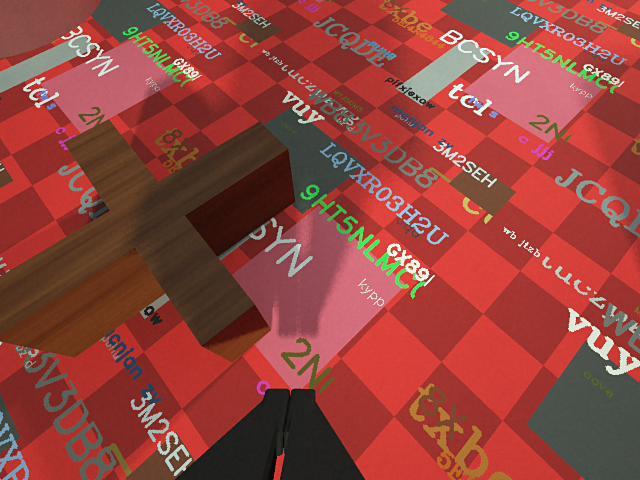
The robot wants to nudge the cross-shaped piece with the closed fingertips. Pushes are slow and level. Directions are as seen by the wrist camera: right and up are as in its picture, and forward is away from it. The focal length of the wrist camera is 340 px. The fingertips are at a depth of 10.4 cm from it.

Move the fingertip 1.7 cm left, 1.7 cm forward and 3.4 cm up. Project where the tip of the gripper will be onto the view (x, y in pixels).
(248, 281)

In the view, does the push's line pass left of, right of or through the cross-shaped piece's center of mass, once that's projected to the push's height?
Right of it

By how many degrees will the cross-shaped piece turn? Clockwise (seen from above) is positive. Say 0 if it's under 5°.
-10

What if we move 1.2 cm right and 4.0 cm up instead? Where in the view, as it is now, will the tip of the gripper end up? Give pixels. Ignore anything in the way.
(330, 270)
